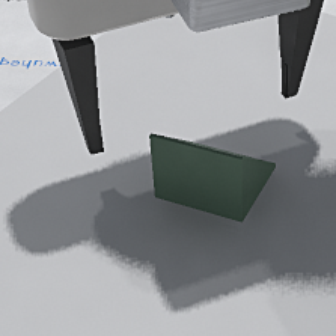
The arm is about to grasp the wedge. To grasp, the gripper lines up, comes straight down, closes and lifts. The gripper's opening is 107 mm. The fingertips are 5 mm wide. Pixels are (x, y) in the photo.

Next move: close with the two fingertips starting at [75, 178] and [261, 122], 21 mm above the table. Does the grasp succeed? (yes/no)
no
